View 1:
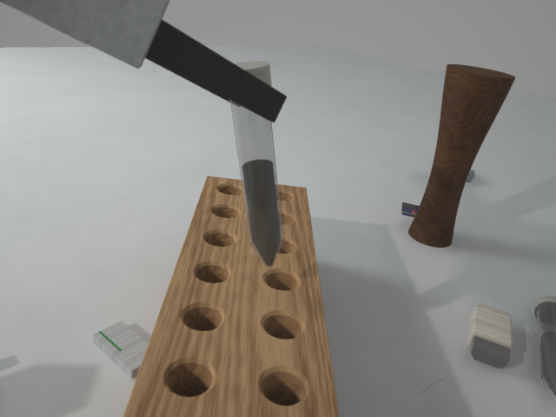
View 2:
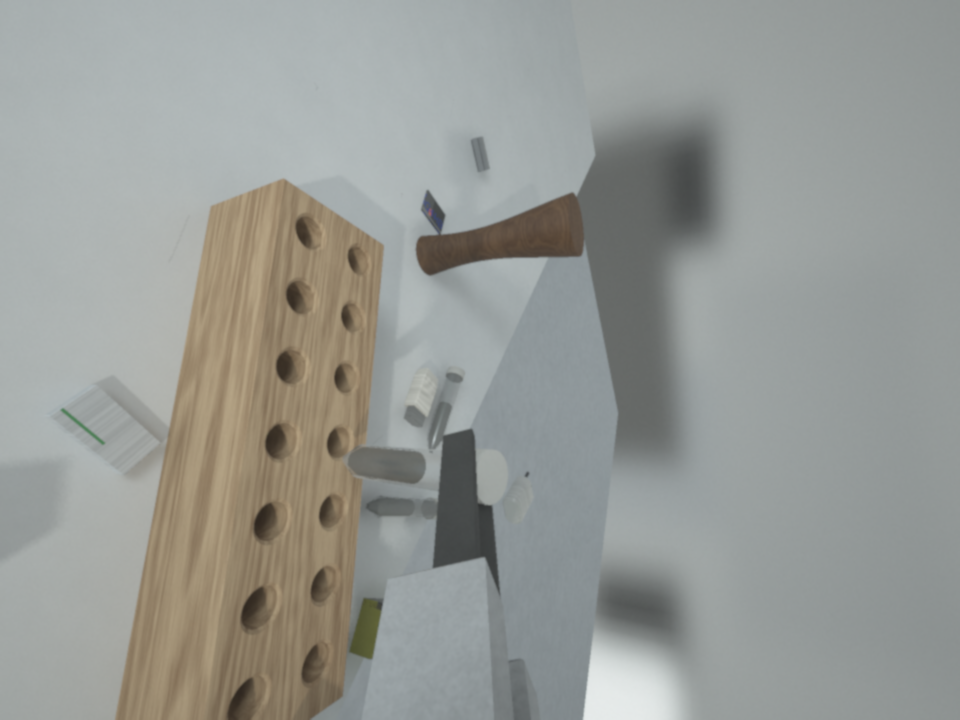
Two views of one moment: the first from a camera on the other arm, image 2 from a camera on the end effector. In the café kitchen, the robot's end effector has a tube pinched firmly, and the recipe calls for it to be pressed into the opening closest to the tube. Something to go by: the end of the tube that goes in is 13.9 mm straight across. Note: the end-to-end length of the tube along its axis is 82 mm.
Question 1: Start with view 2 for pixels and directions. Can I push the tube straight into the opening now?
Not yet. Tilt the tube's rear end 13° farther from the camera, pivoting on its tip. Move the tube 7.2 mm up in the image and 6.4 mm farther from the camera. Then slide it straight in.
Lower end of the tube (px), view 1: (269, 265)
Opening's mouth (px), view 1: (281, 279)
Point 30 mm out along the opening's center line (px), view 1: (291, 219)
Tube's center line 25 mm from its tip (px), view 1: (263, 212)
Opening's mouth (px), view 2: (341, 442)
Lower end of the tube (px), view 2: (345, 459)
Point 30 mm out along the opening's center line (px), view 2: (391, 444)
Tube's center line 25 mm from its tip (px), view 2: (380, 463)
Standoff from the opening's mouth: 10.7 mm
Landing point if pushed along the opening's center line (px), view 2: (328, 457)
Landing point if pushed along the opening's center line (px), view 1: (266, 286)
